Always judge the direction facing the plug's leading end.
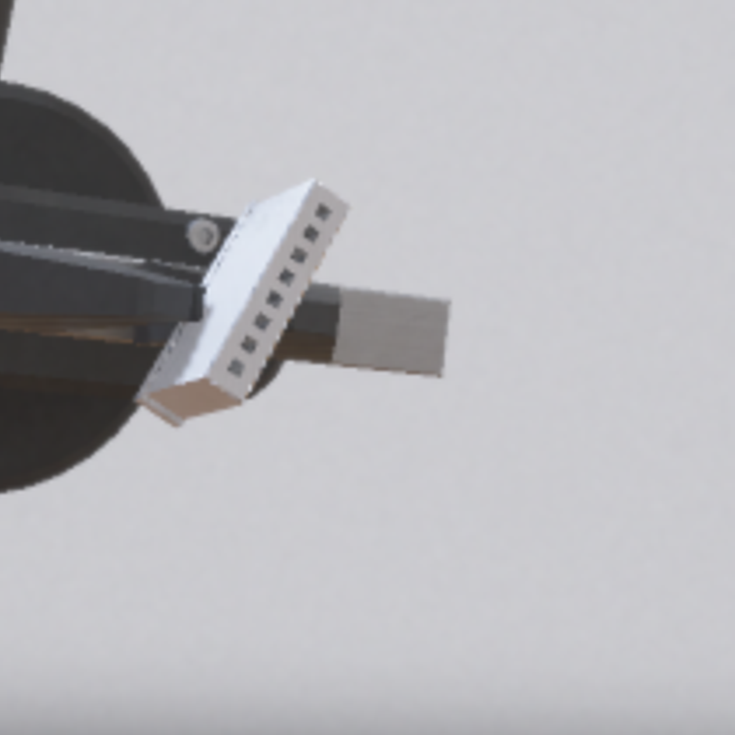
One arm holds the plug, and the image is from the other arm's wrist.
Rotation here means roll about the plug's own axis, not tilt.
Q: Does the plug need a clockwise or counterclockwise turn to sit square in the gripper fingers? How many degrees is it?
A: Counterclockwise, 27.6°

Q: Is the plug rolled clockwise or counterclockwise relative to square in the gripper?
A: Clockwise
